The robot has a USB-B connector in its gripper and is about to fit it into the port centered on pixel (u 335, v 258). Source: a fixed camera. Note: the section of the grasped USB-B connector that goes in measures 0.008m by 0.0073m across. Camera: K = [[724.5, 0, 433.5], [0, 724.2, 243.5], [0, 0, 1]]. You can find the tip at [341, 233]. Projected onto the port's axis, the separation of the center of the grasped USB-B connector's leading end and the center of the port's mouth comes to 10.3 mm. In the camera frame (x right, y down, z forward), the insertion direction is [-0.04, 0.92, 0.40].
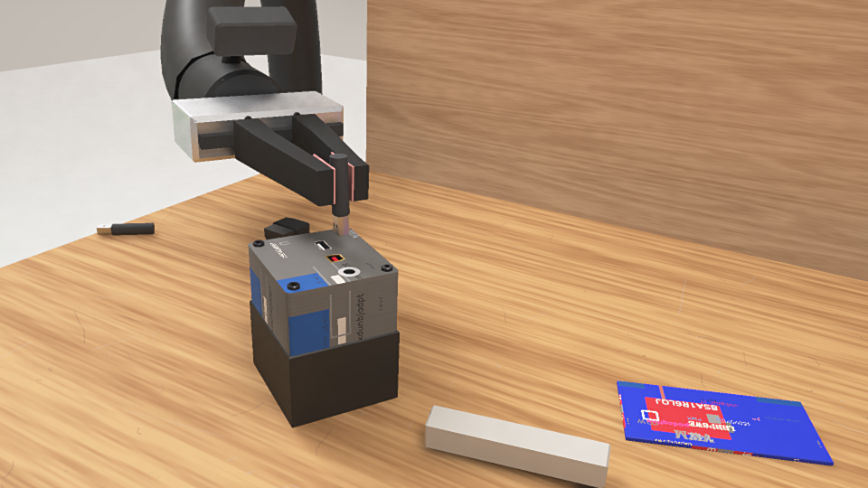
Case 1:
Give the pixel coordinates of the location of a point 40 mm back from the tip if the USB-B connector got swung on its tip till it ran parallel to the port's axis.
[341, 167]
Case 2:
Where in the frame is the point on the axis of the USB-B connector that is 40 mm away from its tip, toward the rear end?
[338, 166]
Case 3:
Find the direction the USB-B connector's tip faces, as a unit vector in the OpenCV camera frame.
[-0.01, 0.92, 0.38]
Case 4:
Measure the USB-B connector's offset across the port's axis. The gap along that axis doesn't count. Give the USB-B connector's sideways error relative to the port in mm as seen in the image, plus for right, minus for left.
+3.8 mm
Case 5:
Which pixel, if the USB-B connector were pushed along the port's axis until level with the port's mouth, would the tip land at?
[341, 249]
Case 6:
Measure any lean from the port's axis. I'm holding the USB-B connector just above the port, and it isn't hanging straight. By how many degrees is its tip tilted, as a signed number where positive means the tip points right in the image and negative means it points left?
2°
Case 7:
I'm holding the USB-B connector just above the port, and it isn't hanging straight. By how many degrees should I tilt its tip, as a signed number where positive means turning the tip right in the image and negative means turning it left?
-2°
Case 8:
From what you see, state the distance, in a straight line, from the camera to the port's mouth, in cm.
41.7 cm
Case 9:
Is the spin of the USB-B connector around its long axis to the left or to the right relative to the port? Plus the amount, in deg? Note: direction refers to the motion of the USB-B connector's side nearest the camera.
Hard to tell from this view: probably between 9° left and 25° right. I'd look again from closer, or from another side.
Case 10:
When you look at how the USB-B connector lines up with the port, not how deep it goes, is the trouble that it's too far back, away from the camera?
Yes
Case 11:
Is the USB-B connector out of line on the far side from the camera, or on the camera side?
On the far side from the camera, 11.7 mm.
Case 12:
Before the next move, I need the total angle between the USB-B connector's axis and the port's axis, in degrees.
2°
